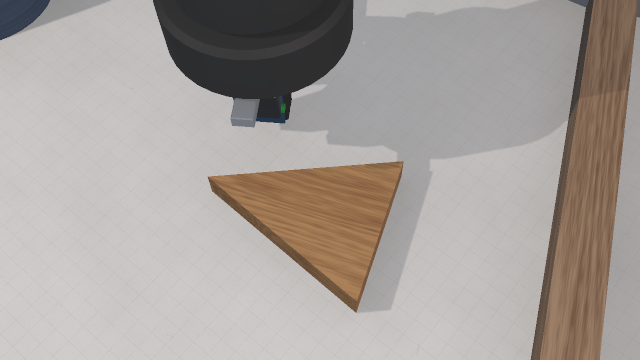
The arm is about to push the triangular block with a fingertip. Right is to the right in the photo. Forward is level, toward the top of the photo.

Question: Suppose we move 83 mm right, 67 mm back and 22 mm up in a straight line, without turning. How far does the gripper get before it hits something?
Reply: All the way
